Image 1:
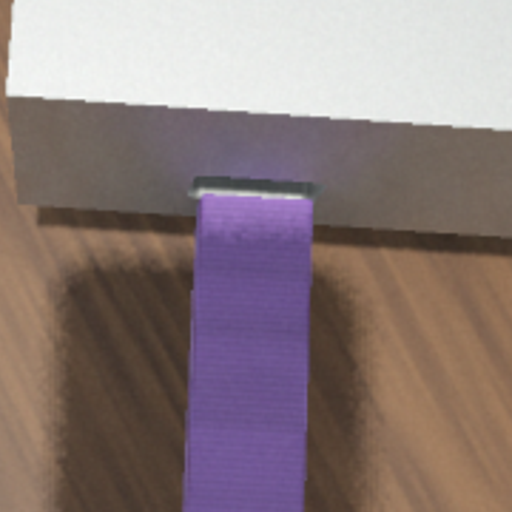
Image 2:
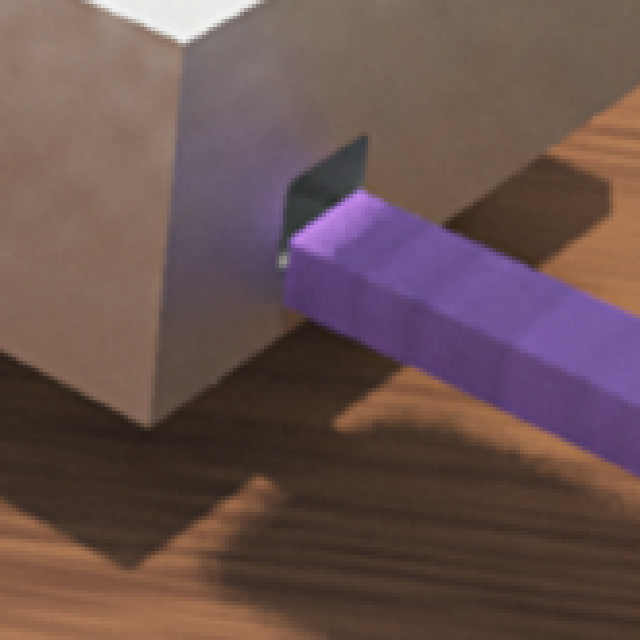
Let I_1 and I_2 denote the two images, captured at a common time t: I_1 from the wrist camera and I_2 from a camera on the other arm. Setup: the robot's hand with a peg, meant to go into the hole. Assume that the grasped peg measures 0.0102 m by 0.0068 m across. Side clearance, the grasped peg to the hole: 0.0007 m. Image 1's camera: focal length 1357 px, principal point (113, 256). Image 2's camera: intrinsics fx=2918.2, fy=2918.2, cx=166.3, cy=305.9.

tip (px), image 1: (253, 205)
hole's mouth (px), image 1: (255, 190)
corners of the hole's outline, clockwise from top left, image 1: (195, 174), (329, 183), (311, 205), (186, 197)
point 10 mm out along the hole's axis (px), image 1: (251, 301)
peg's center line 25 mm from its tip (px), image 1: (243, 478)
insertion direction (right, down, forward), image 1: [0.06, -0.98, 0.20]
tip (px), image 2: (323, 248)
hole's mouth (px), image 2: (324, 199)
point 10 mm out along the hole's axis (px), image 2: (427, 246)
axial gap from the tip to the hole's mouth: 0.1 mm
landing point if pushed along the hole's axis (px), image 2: (321, 247)
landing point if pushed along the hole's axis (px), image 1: (253, 203)
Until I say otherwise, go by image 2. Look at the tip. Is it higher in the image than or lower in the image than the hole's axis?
lower
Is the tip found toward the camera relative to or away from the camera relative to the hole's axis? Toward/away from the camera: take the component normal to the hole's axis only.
away
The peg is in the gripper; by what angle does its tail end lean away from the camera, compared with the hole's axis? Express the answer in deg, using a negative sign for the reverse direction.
0.0
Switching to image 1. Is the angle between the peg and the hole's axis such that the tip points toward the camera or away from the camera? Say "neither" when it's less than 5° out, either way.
neither
